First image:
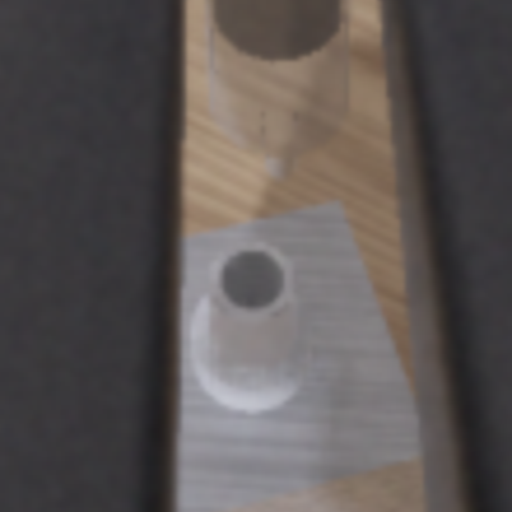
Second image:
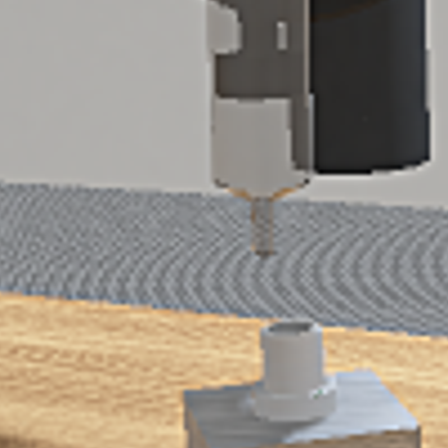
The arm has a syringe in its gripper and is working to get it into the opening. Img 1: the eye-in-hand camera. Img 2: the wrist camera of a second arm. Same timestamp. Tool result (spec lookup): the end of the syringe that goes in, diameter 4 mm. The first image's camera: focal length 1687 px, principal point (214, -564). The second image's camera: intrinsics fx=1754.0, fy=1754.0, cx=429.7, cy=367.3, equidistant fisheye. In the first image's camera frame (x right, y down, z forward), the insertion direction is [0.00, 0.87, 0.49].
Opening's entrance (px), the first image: (252, 279)
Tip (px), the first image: (280, 167)
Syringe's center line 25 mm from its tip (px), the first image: (277, 11)
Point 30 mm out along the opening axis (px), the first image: (255, 100)
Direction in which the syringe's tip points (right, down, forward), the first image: [0.03, 0.87, 0.49]
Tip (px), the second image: (264, 254)
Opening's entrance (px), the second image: (291, 327)
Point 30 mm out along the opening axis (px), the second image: (280, 143)
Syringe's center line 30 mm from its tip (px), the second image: (259, 64)
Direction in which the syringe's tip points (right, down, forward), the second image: [0.01, 0.96, 0.29]
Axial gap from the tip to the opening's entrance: 13.3 mm
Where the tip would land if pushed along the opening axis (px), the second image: (270, 336)
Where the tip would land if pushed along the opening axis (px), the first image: (278, 243)

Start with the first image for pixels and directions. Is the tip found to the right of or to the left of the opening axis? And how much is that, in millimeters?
Right, 2.9 mm

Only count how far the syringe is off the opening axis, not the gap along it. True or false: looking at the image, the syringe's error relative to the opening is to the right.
True

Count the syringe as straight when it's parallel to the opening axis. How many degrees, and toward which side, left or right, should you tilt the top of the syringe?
1.8 degrees, right

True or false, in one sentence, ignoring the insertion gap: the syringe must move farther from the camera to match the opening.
False, it must not move farther from the camera.

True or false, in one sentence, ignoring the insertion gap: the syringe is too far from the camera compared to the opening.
True, it is too far from the camera.

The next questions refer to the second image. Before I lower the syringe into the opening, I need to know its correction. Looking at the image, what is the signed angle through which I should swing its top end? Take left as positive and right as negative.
1.8°

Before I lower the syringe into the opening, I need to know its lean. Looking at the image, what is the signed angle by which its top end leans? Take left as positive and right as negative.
-1.8°
